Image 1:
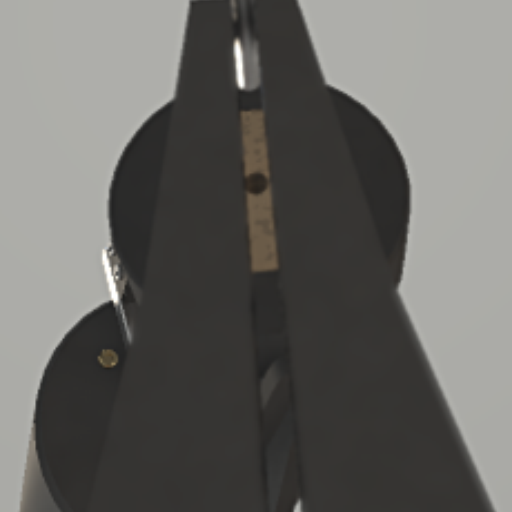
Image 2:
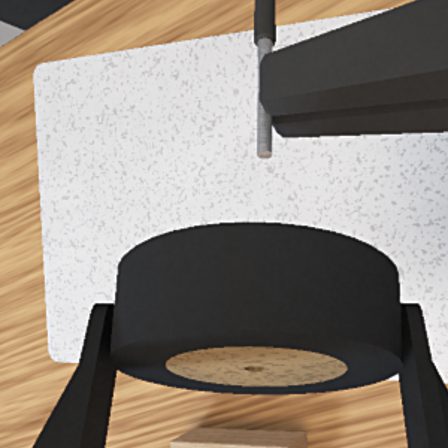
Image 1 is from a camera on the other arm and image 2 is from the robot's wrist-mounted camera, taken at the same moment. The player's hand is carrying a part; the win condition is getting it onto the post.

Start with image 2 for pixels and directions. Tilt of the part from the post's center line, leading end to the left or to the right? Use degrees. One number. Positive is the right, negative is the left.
+1.0
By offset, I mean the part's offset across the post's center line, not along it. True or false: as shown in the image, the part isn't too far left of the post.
False
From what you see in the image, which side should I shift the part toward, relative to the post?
The right
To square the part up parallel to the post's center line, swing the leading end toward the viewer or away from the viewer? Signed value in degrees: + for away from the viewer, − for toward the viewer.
+2.2
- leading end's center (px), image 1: (256, 183)
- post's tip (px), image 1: (249, 82)
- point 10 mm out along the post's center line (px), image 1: (252, 121)
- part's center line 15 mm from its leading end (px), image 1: (261, 224)
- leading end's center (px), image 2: (258, 278)
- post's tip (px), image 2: (264, 154)
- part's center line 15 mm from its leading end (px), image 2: (257, 347)
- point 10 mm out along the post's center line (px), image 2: (264, 194)
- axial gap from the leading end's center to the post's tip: 30 mm
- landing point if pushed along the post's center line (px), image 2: (259, 154)
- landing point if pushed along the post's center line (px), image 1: (246, 77)
